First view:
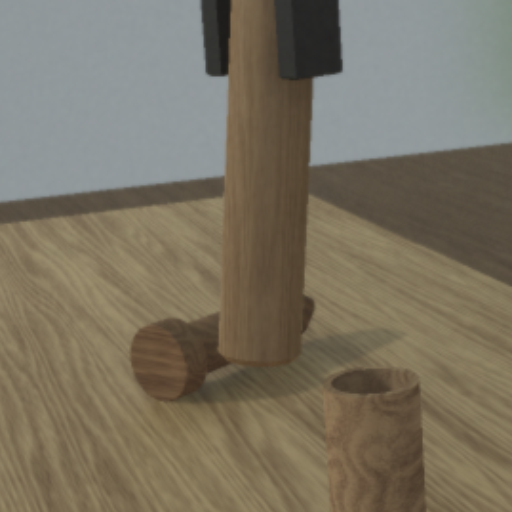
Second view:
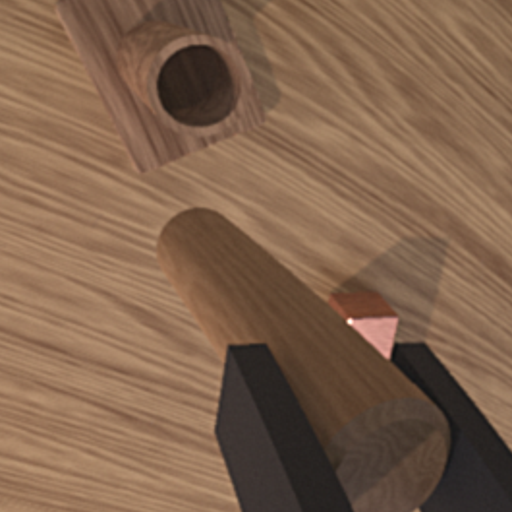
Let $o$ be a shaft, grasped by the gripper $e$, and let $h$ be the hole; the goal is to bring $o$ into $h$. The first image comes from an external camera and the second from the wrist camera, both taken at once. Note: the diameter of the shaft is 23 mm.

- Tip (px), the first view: [259, 358]
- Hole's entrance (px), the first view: [371, 381]
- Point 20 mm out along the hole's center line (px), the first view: [367, 316]
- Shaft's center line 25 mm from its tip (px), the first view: [263, 269]
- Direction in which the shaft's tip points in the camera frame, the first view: [-0.05, 0.99, 0.14]
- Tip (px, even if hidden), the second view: [195, 246]
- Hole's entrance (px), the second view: [199, 86]
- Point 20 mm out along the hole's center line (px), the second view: [219, 99]
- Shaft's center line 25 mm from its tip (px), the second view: [223, 277]
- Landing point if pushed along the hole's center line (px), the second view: [182, 223]
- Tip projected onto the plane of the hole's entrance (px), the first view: [263, 418]
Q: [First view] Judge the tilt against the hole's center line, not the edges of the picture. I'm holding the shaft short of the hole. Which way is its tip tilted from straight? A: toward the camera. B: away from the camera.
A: A
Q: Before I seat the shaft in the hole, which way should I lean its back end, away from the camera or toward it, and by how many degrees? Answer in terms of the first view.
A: Toward the camera, by 2.7 degrees.
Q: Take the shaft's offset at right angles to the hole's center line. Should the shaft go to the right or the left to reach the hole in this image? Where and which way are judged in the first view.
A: The right
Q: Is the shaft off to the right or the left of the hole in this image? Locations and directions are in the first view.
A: The left
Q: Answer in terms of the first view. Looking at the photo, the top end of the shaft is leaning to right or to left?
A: right
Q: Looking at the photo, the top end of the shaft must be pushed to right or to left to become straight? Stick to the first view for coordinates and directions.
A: left
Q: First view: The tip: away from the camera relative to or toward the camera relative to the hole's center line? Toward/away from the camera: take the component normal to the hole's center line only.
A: Toward
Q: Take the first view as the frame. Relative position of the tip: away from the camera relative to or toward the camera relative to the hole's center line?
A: Toward
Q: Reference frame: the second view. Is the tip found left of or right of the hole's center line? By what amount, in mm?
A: 2 mm left
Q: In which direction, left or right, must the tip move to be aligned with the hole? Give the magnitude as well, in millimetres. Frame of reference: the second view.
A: 2 mm right
